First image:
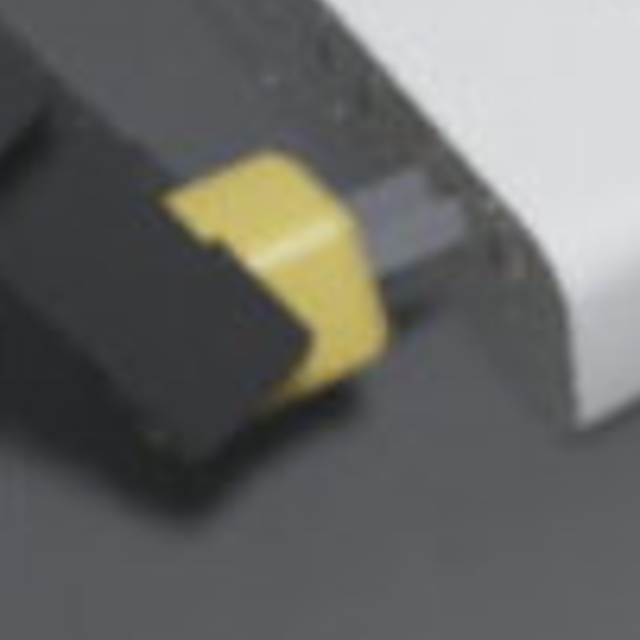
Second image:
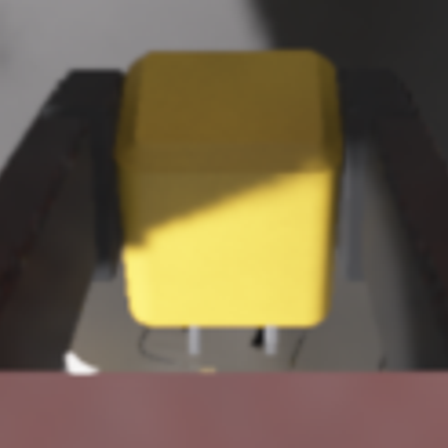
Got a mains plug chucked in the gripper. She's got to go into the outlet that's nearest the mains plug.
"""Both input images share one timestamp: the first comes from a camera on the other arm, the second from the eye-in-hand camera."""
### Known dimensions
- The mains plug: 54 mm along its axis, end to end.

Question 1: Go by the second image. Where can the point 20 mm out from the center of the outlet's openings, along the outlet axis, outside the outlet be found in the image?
(220, 244)
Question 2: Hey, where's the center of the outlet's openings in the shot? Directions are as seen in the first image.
(473, 226)
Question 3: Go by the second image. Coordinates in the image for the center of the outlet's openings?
(228, 323)
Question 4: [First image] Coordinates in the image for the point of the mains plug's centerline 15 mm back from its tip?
(355, 240)
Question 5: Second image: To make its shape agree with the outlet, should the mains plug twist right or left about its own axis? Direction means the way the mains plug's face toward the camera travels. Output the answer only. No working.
Left
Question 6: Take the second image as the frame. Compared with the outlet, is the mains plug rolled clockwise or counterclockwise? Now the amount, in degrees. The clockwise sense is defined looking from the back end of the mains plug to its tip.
19° counterclockwise
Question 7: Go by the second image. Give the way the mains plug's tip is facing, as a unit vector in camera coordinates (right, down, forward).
[0.00, 0.79, 0.62]
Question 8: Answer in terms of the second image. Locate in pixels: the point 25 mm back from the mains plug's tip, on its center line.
(231, 239)
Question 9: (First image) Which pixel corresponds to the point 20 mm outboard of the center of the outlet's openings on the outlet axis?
(357, 284)
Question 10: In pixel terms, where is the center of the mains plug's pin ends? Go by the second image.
(233, 339)
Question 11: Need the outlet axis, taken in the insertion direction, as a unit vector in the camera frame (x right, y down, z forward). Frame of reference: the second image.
[0.05, 0.80, 0.60]
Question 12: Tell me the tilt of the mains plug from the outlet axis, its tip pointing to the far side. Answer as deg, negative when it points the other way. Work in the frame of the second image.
+1
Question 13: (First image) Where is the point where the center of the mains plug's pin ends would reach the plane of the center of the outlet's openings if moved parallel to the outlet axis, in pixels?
(460, 192)
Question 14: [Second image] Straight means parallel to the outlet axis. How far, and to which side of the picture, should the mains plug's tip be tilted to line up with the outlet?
3° to the right
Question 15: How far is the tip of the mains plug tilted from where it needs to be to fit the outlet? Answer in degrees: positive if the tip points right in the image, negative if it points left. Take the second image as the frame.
-3°
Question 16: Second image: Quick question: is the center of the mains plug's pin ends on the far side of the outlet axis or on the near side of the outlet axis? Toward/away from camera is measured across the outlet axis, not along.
Near side
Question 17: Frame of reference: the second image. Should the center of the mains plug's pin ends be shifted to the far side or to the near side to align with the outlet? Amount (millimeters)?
5.7 mm to the far side
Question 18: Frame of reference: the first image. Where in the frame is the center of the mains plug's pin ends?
(445, 199)
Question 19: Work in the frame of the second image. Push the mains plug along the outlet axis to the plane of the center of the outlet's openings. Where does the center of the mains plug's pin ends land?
(234, 349)
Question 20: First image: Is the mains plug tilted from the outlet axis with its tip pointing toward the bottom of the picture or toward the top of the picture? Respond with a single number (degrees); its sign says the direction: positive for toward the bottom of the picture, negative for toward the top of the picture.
+2
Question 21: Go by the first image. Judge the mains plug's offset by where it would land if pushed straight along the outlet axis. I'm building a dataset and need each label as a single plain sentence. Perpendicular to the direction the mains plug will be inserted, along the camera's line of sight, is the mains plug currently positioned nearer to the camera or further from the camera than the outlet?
It is positioned nearer to the camera.
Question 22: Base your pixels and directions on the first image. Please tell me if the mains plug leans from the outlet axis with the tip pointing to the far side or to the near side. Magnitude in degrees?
2° to the near side
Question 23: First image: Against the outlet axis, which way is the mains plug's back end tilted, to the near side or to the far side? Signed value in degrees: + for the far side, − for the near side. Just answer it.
+2
